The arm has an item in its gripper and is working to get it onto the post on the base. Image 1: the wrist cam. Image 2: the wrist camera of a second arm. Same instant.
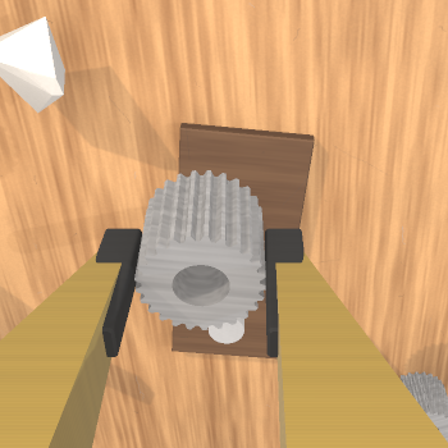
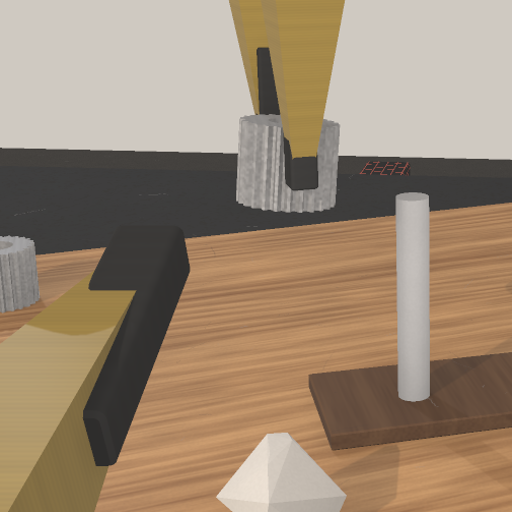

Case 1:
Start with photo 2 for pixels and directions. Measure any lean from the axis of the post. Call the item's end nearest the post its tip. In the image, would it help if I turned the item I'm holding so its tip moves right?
Yes
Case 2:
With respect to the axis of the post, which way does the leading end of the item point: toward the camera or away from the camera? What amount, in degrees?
Toward, 3 degrees
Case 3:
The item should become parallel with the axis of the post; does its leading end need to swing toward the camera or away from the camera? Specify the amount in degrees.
Away, 3 degrees
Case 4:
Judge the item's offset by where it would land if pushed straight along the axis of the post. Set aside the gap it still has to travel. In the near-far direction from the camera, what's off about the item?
It's too near the camera.
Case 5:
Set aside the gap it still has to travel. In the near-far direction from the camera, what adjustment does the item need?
Move it farther from the camera.
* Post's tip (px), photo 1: (226, 330)
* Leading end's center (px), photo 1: (204, 218)
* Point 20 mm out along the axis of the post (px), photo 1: (222, 389)
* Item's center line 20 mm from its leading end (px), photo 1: (201, 280)
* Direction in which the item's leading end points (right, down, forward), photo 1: [-0.03, -0.63, 0.78]
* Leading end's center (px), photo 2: (286, 201)
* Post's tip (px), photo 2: (412, 196)
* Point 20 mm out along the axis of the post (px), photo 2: (411, 127)
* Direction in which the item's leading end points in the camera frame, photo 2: [-0.09, 0.97, 0.20]
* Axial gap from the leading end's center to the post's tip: 0.0028 m
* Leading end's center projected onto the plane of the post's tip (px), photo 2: (286, 212)
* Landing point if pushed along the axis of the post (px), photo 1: (205, 211)
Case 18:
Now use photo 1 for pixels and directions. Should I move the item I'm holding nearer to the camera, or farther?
I should move it farther.
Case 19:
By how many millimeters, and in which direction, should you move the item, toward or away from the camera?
36.4 mm away from the camera
